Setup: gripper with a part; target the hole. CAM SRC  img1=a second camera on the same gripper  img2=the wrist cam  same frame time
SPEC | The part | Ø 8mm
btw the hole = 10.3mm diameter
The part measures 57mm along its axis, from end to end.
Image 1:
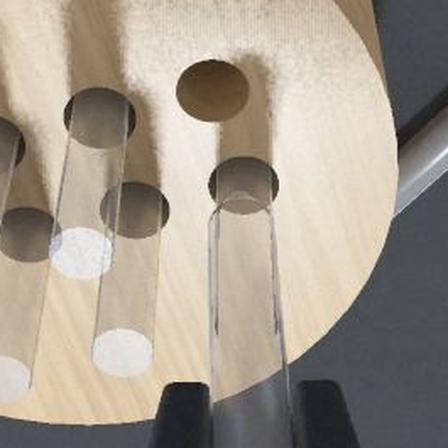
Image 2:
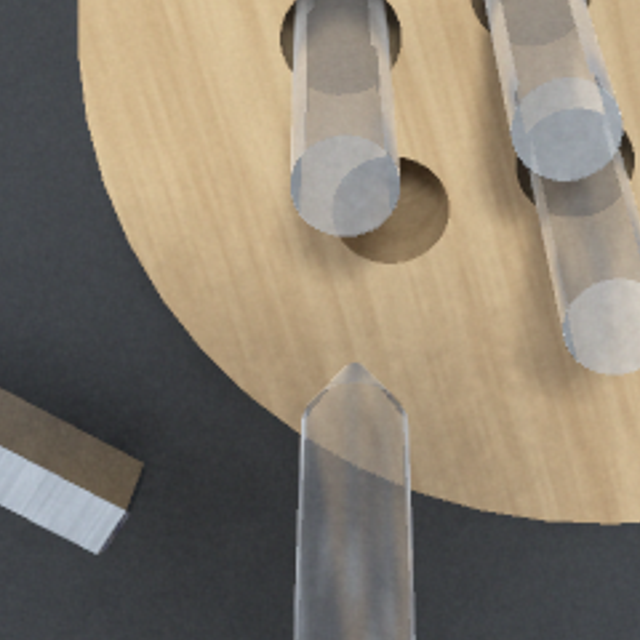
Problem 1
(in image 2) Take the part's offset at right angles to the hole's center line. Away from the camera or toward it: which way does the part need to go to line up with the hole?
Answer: toward
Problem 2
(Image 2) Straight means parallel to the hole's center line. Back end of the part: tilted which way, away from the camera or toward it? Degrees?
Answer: Away from the camera, 6°
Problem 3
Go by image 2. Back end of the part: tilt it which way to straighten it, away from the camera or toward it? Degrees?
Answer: Toward the camera, 6°
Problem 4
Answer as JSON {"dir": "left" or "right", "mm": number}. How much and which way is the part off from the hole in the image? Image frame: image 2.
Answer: {"dir": "left", "mm": 3.6}
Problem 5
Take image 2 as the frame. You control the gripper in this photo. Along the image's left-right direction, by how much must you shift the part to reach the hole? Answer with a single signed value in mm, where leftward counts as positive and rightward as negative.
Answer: -3.6 mm
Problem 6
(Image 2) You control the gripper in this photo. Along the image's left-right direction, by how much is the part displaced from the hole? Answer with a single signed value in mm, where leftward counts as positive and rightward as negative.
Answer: +3.6 mm
